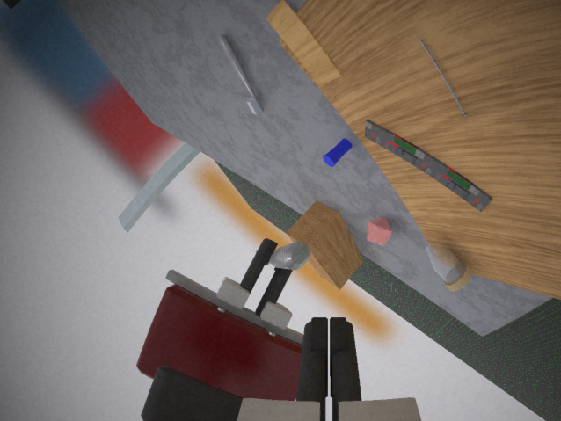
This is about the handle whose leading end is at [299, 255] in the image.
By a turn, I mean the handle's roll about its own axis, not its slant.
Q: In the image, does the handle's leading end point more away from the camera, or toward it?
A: Toward
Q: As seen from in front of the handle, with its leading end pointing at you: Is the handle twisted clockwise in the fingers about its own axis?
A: Yes
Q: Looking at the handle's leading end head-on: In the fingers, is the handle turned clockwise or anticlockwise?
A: Clockwise
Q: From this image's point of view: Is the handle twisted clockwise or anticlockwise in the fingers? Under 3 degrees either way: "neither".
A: Clockwise
